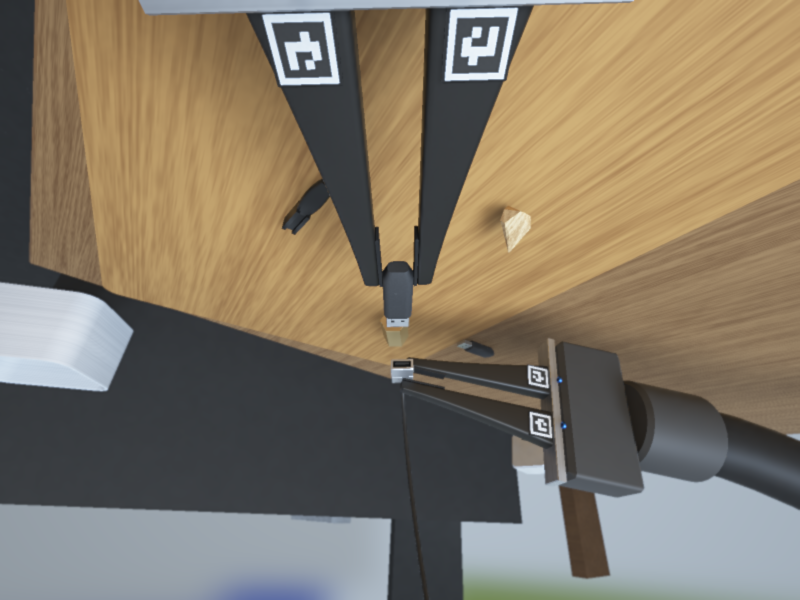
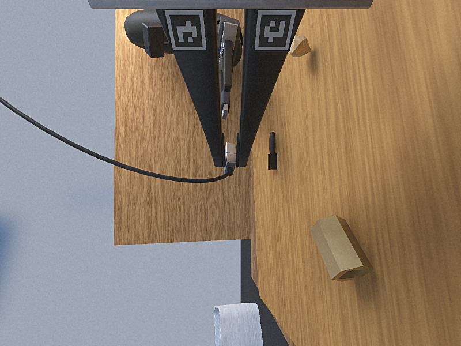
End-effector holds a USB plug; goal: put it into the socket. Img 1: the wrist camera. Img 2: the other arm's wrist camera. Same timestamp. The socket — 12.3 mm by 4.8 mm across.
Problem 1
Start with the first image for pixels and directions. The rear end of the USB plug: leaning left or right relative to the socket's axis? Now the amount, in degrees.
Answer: 1° right

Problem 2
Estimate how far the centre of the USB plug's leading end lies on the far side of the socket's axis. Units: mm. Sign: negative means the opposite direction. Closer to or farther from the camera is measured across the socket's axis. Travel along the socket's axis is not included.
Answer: -2.8

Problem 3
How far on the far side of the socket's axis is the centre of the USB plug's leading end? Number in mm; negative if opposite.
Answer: -2.8
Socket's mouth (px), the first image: x=402, y=364
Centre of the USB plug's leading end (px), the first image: x=397, y=323
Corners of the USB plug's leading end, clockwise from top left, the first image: x=386, y=320, x=408, y=319, x=408, y=326, x=386, y=327
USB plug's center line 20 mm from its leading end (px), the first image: x=397, y=302
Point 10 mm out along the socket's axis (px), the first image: x=401, y=357
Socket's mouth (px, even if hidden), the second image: x=229, y=149
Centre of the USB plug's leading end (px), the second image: x=224, y=114
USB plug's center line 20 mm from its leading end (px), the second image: x=225, y=105
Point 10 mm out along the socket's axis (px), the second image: x=228, y=142
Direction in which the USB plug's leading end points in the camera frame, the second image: [0.01, 0.74, -0.68]
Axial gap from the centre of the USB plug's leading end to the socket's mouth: 60.1 mm
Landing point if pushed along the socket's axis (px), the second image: x=225, y=151
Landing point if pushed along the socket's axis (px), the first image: x=399, y=367

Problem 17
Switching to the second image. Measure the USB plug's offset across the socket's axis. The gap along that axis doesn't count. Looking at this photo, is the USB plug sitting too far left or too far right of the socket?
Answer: It's sitting too far left.

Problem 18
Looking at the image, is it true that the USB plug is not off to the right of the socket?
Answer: Yes
